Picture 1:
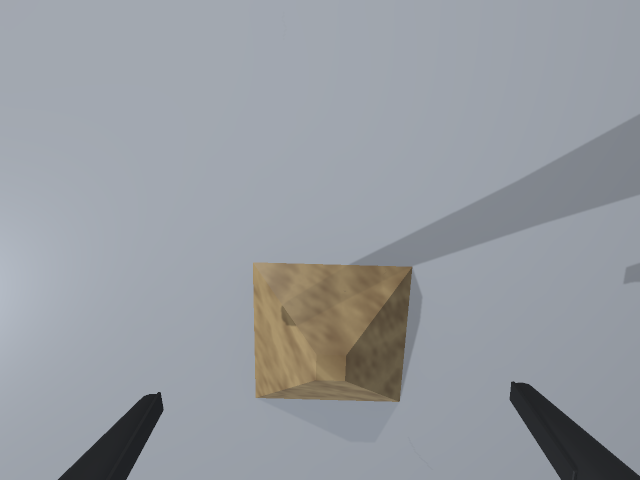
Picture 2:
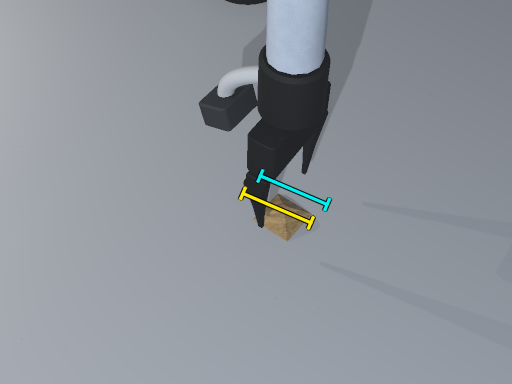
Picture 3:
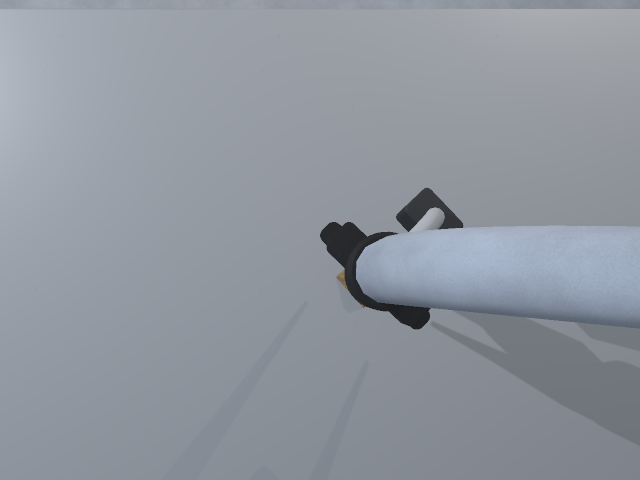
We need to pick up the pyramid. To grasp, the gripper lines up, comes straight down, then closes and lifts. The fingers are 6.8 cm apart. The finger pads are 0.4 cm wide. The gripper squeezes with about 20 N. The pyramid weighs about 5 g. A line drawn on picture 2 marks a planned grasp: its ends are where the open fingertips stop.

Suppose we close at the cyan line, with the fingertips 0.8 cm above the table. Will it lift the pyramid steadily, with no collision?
No.
